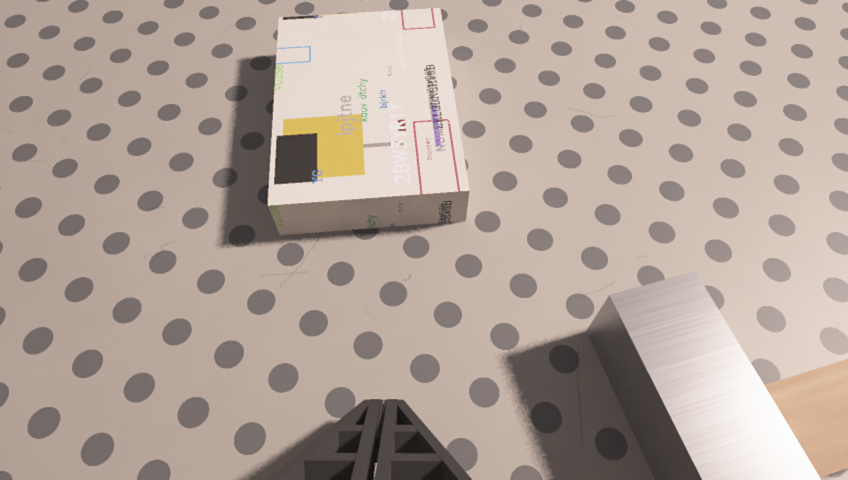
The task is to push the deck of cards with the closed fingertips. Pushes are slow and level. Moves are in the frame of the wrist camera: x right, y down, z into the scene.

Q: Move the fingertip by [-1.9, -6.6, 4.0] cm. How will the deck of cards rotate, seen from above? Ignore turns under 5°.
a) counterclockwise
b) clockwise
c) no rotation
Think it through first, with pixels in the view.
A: The push goes from [384, 410] to [333, 163].
In the view, it goes mostly up.
The center of mass is at [366, 112].
The push's line passes left of the center of mass.
Pushing up, left of the center of mass, turns it clockwise.
Answer: b
